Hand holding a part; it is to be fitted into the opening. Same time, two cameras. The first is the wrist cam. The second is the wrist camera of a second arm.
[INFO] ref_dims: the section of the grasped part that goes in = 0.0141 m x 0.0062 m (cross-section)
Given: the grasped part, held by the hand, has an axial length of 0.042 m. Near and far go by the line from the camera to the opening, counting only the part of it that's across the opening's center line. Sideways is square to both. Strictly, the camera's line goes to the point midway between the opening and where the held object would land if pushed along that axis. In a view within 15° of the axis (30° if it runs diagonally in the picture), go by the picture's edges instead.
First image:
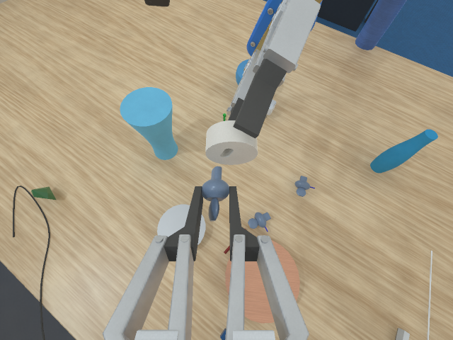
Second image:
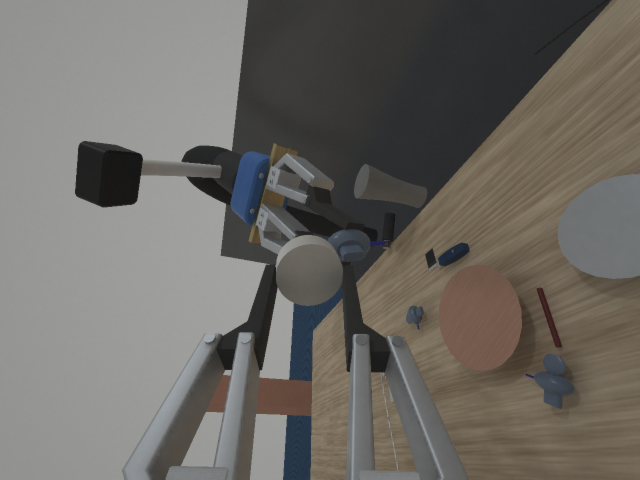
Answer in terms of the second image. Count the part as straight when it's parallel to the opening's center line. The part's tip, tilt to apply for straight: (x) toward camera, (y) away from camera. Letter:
x
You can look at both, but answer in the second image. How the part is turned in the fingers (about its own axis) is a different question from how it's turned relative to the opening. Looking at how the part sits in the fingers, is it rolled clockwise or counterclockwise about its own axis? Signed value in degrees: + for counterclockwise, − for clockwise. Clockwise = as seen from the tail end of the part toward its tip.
-22
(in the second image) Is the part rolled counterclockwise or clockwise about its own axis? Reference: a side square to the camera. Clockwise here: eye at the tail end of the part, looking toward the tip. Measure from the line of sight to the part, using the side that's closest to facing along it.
Counterclockwise
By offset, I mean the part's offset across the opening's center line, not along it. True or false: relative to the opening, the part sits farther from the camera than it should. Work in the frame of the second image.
True
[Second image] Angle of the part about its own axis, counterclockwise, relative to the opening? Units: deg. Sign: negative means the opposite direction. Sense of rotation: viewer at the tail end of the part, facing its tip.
-1
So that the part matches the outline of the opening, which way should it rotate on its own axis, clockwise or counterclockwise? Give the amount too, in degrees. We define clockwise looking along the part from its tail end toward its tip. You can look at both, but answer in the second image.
1° counterclockwise
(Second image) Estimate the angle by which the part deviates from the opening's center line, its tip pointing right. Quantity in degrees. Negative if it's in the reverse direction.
-3
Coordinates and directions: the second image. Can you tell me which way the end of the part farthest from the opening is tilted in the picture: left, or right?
Right
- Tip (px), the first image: (216, 169)
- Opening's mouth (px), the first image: (226, 153)
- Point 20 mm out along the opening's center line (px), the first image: (226, 179)
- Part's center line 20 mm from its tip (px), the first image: (215, 192)
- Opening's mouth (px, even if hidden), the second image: (305, 258)
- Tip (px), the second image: (354, 256)
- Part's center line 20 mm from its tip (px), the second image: (347, 244)
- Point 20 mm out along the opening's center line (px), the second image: (303, 246)
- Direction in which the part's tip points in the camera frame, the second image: [0.10, 0.37, -0.93]
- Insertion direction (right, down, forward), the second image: [0.13, 0.32, -0.94]
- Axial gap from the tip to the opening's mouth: 0.4 mm
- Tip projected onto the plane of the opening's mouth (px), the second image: (354, 257)
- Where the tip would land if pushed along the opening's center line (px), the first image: (216, 168)
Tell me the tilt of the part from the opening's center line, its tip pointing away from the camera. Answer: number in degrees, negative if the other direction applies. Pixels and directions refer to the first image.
-1
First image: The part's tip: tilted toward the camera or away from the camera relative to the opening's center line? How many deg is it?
1° toward
